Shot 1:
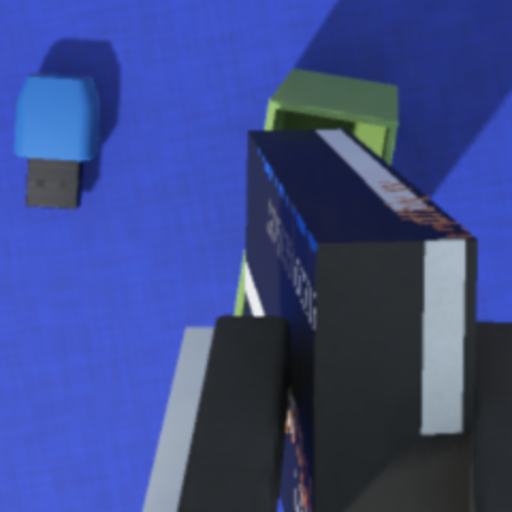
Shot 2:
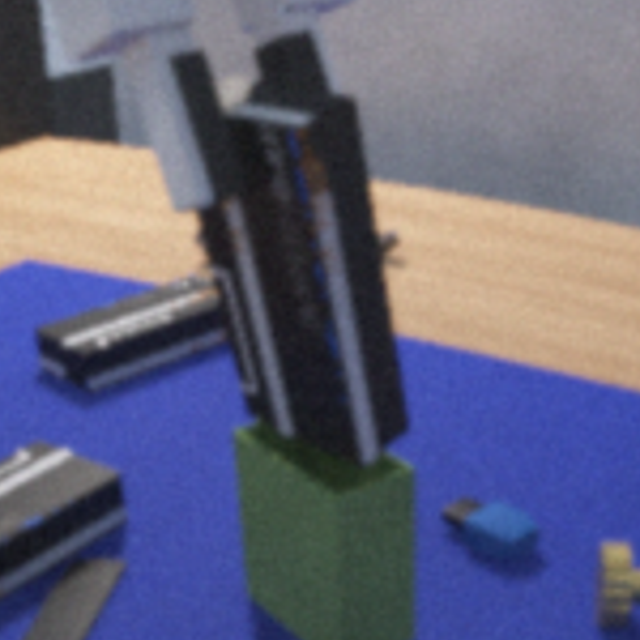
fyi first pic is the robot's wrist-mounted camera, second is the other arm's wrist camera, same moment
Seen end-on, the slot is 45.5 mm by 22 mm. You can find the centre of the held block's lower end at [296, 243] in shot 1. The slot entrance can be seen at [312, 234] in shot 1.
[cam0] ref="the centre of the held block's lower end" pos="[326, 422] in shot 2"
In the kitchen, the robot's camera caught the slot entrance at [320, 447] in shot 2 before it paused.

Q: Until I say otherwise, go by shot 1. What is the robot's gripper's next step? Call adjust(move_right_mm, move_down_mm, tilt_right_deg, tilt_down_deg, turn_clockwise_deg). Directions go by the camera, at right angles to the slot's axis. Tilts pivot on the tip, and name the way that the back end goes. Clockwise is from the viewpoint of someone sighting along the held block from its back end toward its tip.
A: adjust(2.7, 0.0, -12, 1, 8)
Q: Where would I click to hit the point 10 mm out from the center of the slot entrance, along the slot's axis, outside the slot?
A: [309, 248]
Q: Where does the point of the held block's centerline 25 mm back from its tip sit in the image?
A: [315, 278]
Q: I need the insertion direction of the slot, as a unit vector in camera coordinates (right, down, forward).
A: [0.02, -0.04, 1.00]
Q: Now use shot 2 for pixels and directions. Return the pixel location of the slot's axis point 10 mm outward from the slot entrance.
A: [319, 413]
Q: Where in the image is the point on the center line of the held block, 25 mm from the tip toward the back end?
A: [309, 342]
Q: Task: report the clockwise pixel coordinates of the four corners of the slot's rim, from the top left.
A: [239, 429], [305, 406], [408, 466], [338, 494]
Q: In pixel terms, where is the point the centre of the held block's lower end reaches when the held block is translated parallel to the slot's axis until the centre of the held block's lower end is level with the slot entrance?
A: [327, 443]
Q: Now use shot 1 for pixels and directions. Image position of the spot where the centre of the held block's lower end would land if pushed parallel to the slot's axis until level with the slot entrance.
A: [298, 234]
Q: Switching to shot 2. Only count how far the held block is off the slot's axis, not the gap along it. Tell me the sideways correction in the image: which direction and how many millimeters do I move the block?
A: Left, 2 mm
